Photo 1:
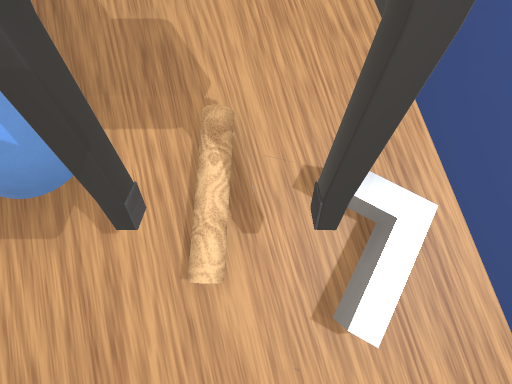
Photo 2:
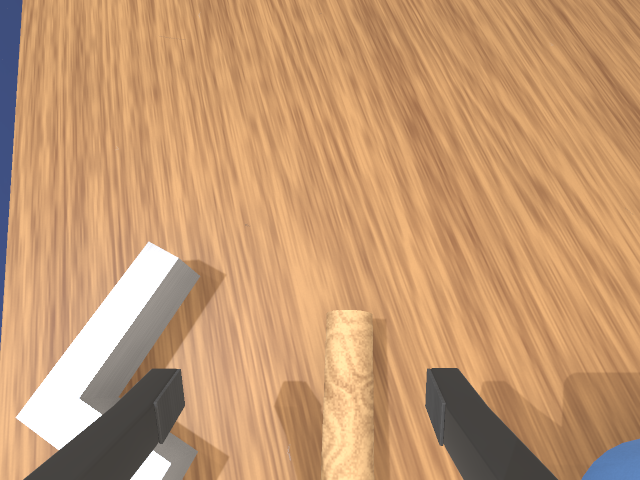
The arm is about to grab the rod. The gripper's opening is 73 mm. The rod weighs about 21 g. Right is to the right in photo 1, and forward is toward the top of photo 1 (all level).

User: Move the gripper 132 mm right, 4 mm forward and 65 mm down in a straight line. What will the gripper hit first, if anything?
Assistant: The L-shaped steel part
